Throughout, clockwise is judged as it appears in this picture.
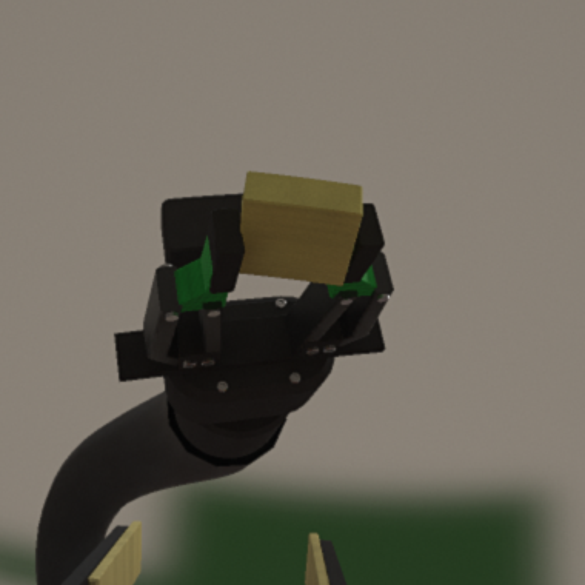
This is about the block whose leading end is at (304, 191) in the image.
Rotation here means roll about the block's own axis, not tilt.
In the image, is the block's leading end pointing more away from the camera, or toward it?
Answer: toward

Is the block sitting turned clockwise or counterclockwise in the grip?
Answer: clockwise
